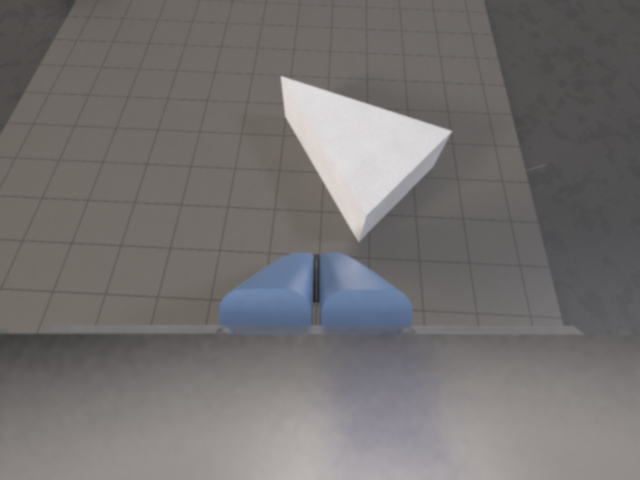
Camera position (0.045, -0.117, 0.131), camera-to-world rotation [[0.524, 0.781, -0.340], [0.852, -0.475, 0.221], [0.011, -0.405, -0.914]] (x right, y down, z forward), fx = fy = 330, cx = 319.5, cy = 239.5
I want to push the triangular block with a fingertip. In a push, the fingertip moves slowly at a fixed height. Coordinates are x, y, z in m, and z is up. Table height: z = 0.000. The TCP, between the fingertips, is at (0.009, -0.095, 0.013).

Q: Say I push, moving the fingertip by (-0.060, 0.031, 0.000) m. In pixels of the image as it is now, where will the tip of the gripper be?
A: (306, 125)

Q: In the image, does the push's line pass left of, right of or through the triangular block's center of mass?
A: Left of it

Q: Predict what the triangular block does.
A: It slides, and turns clockwise by about 15° (seen from above).

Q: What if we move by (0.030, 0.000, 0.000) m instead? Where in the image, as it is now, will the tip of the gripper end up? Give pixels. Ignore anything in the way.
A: (361, 333)

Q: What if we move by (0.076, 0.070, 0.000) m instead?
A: (604, 341)

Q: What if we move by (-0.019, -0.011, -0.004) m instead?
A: (268, 241)

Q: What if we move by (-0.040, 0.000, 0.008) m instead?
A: (264, 176)
